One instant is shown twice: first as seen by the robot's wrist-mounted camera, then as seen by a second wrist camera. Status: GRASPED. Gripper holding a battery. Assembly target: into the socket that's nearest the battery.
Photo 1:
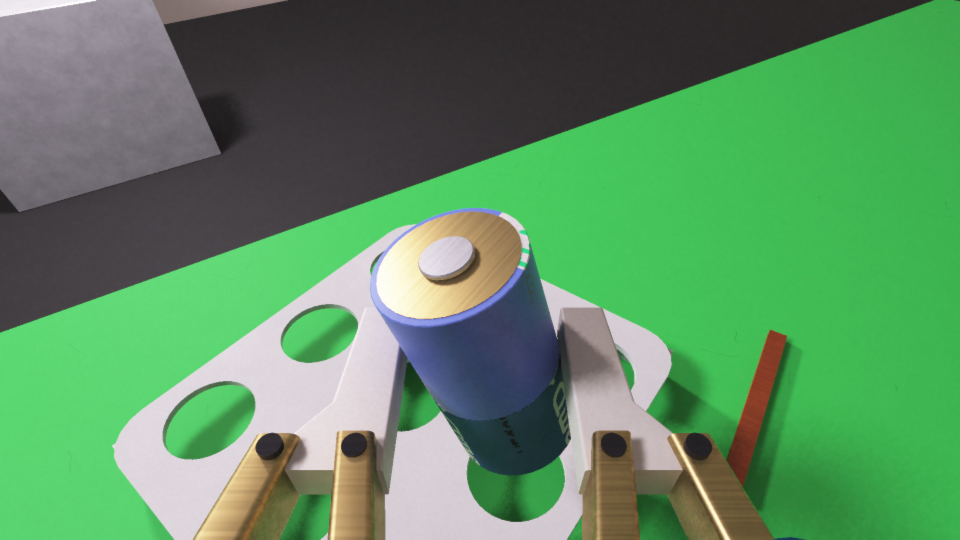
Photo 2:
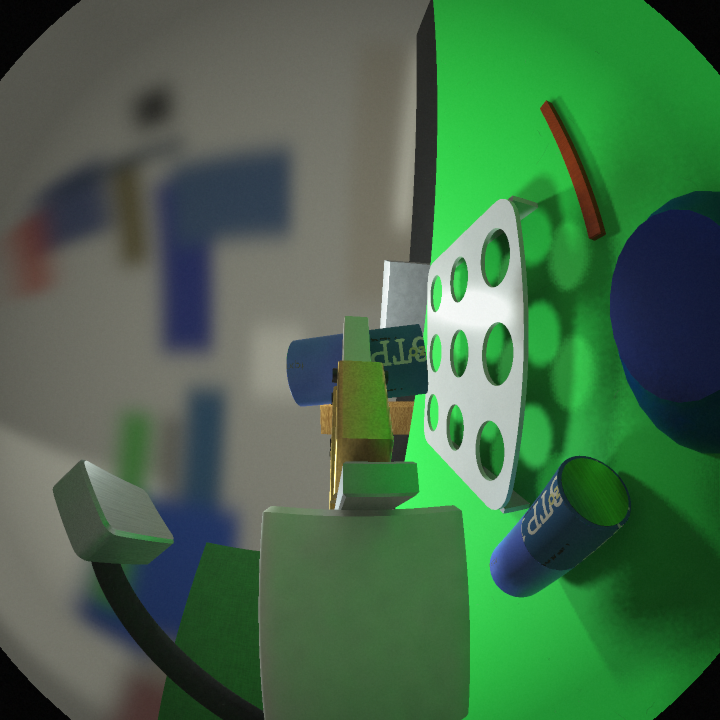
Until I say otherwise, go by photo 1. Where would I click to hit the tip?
[517, 417]
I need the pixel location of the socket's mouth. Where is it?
[515, 470]
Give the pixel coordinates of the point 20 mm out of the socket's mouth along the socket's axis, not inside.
[515, 441]
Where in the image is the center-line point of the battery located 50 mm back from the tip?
[464, 297]
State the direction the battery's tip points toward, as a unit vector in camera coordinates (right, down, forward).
[0.27, 0.70, 0.67]
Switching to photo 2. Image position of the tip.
[423, 358]
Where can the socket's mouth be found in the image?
[496, 354]
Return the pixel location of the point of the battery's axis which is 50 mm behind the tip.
[319, 370]
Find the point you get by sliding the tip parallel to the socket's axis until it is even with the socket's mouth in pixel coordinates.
[499, 360]
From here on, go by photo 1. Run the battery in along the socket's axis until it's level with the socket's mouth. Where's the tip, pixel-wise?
[517, 484]
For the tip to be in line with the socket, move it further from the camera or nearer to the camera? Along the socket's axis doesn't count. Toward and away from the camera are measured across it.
further
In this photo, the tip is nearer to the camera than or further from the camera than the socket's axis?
nearer
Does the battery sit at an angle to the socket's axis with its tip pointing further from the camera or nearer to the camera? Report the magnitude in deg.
further, 1 degree
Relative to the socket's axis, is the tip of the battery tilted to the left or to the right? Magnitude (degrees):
right, 13 degrees
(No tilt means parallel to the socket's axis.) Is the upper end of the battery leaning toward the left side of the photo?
Yes
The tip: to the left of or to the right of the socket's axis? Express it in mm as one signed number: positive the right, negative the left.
0.5
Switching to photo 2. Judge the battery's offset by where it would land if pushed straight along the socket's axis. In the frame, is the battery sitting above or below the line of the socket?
Below
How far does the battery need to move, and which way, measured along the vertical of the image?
3.5 mm toward the top
